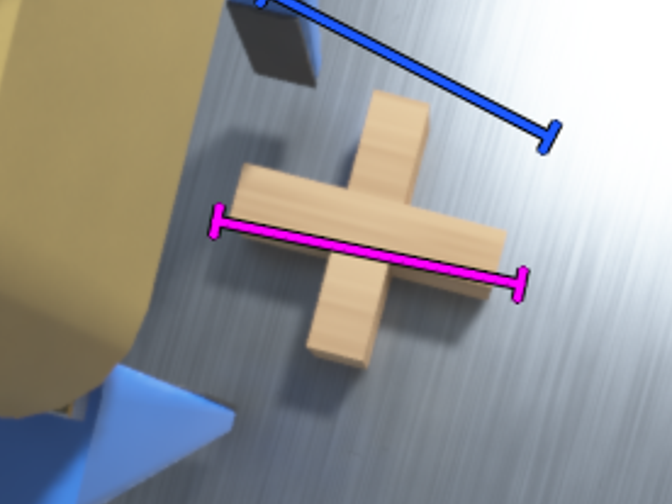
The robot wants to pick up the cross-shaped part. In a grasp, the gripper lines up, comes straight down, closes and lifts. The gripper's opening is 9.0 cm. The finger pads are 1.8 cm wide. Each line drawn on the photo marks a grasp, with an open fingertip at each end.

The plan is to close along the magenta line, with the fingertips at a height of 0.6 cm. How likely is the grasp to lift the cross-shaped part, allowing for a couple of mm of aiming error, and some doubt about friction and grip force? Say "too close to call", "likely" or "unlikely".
likely
